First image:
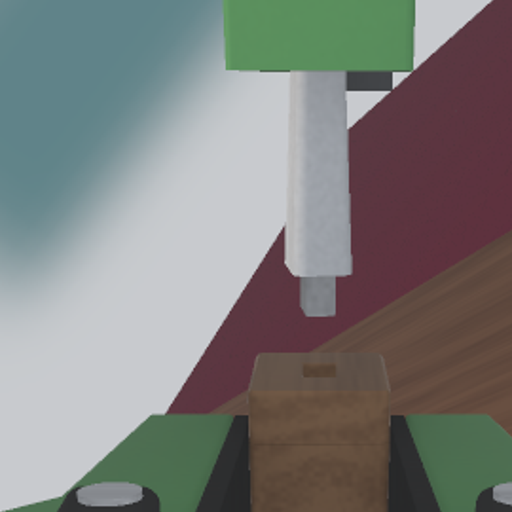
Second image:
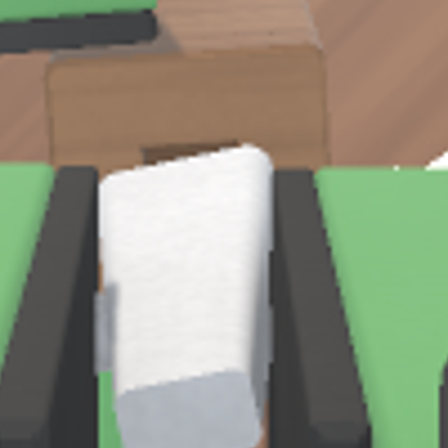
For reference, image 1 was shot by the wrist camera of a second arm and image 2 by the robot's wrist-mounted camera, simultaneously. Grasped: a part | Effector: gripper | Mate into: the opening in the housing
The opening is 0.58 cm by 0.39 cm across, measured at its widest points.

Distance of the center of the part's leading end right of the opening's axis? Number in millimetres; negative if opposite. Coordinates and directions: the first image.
-0.2
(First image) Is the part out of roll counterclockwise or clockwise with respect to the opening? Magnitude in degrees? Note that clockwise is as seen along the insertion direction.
counterclockwise, 8°
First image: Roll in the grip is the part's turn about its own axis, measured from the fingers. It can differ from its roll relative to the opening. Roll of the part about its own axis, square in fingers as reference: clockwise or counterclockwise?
counterclockwise
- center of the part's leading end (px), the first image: [317, 311]
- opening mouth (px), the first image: [319, 370]
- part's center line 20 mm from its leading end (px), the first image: [317, 117]
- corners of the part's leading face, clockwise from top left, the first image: [300, 307], [328, 306], [335, 316], [306, 317]
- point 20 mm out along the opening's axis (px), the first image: [319, 184]
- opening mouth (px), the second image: [191, 176]
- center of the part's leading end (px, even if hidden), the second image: [190, 195]
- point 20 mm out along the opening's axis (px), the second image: [190, 253]
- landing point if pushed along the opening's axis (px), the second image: [191, 172]
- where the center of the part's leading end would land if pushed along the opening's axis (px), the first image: [317, 370]
